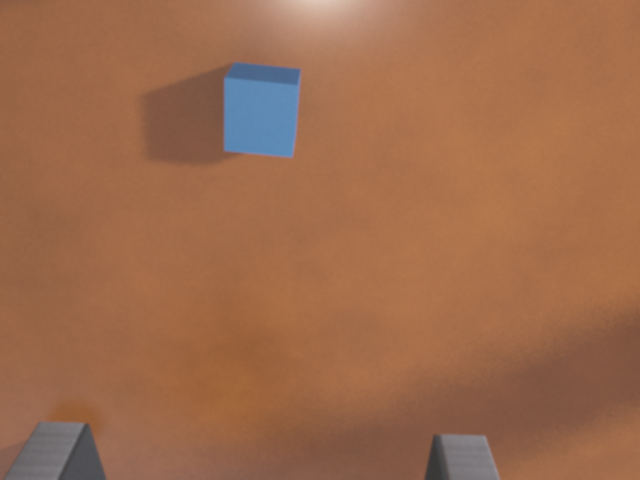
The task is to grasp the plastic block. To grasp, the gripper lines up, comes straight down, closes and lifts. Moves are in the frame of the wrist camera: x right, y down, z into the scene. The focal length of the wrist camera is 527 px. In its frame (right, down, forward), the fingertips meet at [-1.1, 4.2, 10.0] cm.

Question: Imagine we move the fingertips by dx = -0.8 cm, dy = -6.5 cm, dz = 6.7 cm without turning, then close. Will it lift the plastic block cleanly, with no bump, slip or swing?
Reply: No
